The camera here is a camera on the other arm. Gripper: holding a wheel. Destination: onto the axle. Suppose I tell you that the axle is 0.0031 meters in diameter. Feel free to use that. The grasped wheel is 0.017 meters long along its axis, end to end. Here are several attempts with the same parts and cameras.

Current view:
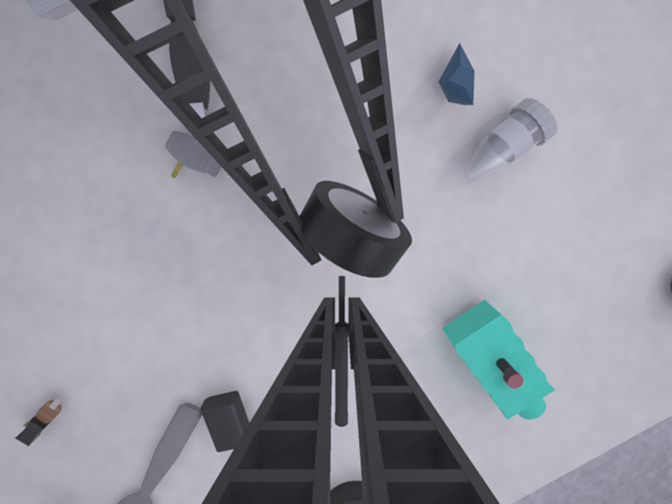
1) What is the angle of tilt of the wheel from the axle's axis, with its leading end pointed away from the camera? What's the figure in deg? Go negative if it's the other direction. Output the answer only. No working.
20

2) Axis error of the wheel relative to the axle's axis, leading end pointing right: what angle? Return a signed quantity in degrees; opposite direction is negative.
-29
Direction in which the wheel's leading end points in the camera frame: [-0.47, 0.76, 0.45]

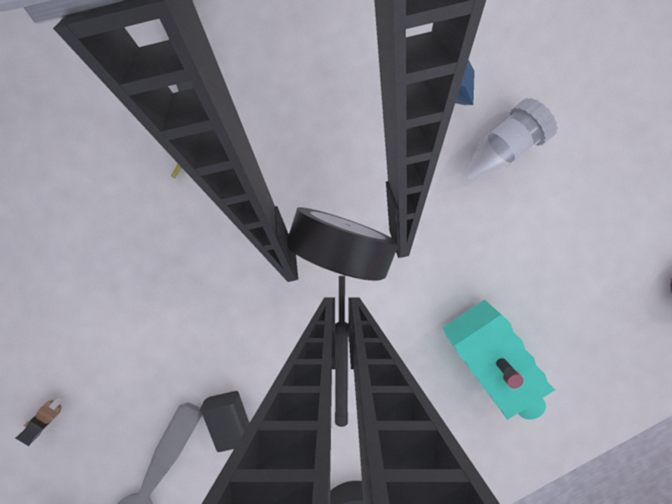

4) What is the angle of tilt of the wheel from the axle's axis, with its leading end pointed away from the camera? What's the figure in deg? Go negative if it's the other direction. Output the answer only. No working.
1

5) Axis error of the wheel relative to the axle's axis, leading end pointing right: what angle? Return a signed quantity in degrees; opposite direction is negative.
-19
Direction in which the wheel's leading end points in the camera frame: [-0.32, 0.93, 0.19]

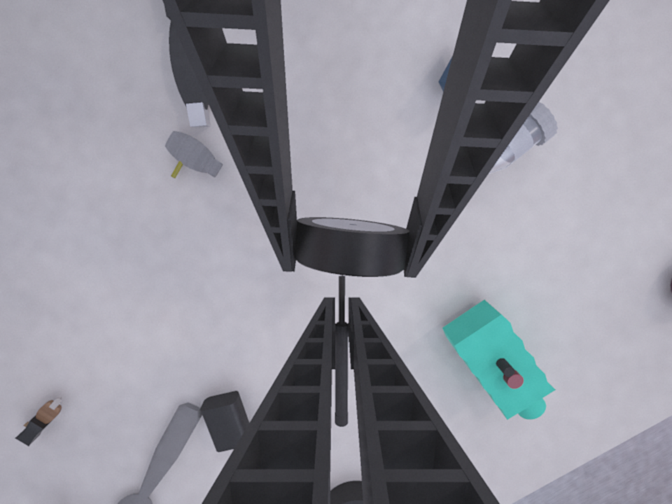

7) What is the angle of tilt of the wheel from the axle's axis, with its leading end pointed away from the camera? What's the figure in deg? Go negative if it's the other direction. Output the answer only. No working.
1

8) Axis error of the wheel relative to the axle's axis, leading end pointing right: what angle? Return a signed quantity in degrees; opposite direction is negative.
-5
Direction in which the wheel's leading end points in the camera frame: [-0.09, 0.98, 0.19]

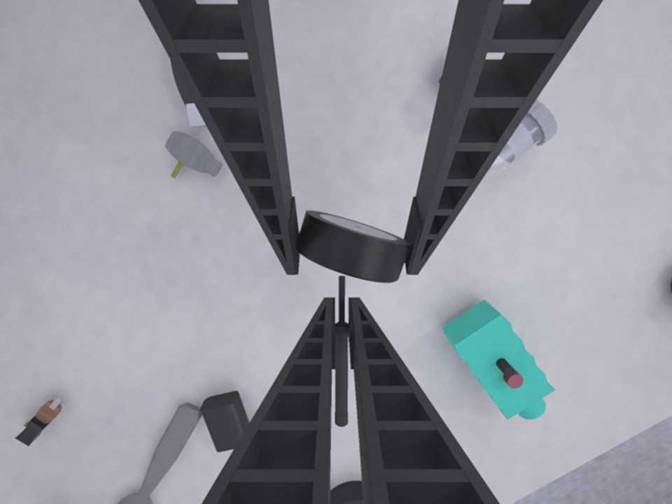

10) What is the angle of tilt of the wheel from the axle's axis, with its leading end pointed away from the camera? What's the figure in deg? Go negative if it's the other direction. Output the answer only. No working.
0

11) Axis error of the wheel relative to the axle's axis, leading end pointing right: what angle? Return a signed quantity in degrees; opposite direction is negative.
-17
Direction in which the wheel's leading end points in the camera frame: [-0.29, 0.94, 0.18]

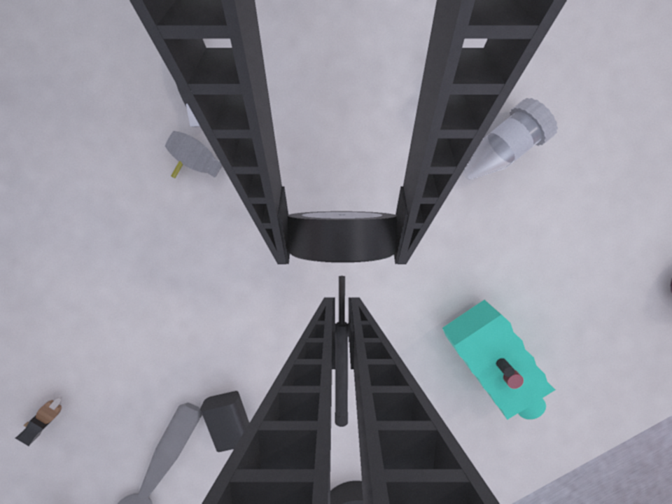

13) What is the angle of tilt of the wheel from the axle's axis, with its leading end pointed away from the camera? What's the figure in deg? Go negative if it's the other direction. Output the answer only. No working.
0

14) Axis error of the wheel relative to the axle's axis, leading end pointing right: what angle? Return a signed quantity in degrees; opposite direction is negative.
0
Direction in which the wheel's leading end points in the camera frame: [0.00, 0.98, 0.18]

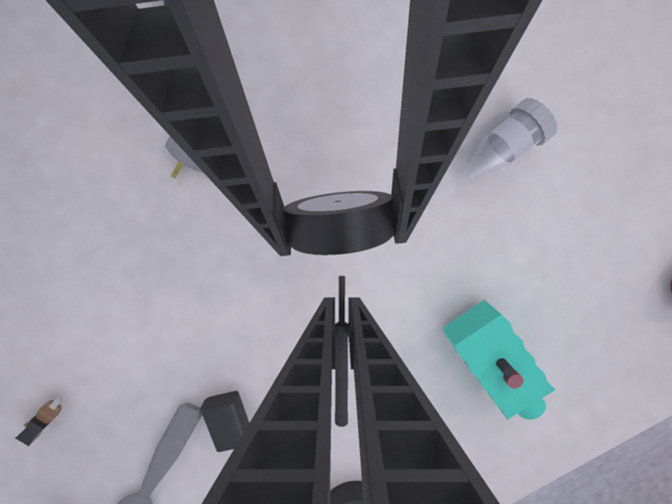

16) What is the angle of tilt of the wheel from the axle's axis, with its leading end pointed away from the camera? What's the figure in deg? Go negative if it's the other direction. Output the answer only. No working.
9

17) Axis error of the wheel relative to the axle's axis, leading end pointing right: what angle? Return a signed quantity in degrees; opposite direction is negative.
6
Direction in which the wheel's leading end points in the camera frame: [0.11, 0.94, 0.32]

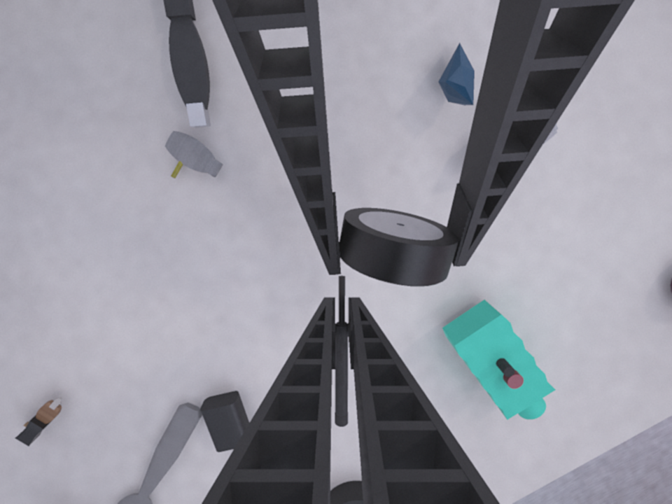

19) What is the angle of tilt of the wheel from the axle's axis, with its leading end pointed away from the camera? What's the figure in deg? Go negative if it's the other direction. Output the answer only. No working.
10

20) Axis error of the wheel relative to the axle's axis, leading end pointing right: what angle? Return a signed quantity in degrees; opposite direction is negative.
-10
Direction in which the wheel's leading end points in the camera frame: [-0.16, 0.92, 0.36]

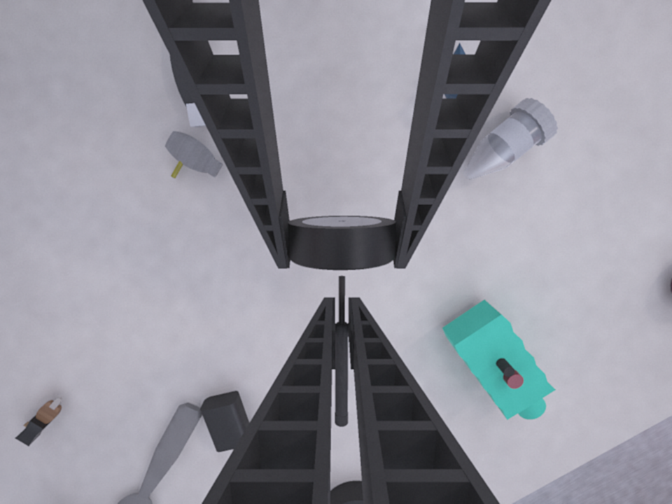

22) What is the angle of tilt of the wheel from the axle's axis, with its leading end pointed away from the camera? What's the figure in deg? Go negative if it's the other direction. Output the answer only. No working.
1

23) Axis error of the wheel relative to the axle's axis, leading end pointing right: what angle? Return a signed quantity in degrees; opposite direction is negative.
0
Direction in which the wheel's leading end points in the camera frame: [0.01, 0.98, 0.20]
